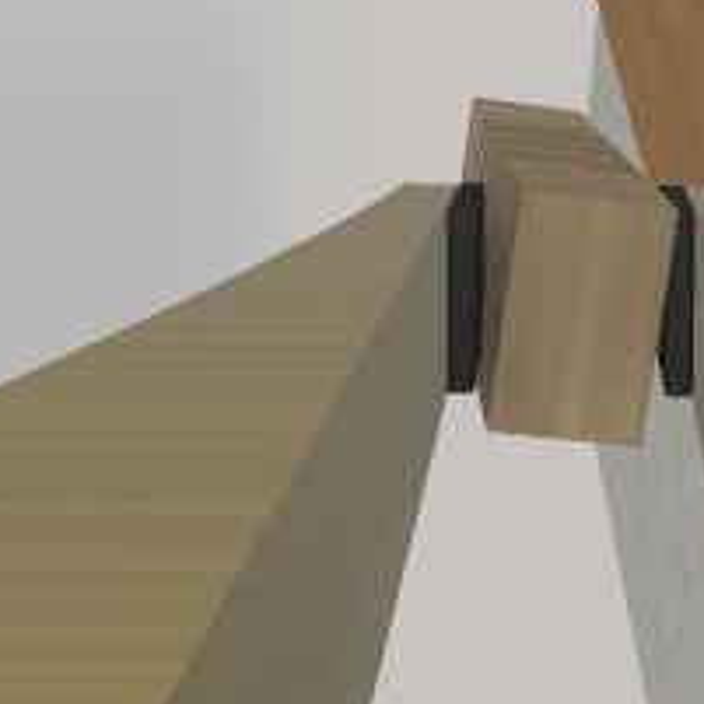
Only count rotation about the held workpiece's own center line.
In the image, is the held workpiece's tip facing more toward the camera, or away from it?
away
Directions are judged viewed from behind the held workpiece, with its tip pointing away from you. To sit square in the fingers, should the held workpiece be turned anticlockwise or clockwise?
anticlockwise
